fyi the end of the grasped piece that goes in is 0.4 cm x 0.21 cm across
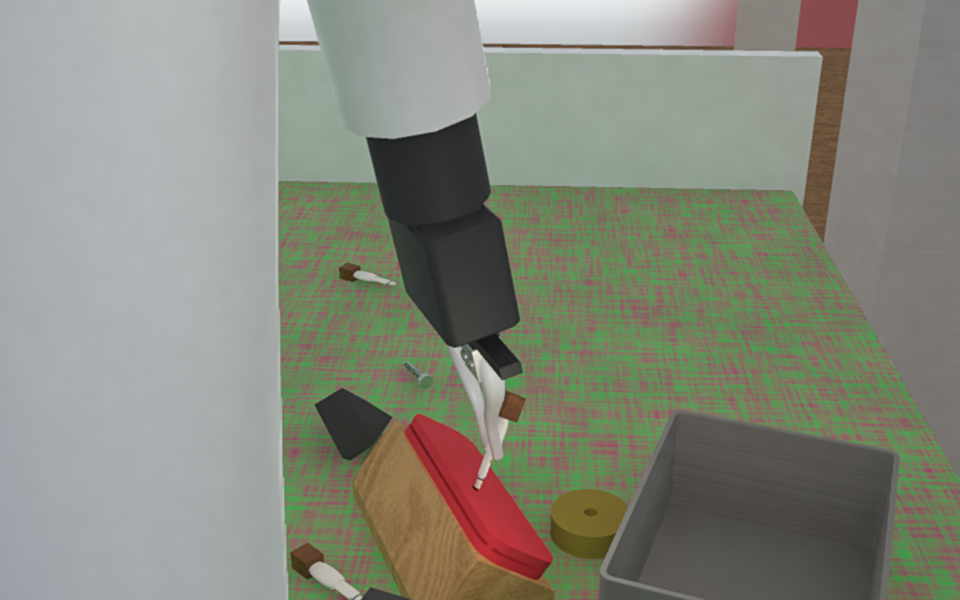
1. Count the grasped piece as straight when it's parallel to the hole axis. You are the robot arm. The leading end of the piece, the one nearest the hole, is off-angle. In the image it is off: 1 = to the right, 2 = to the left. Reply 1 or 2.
1
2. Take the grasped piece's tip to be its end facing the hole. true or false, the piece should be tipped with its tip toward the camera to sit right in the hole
false
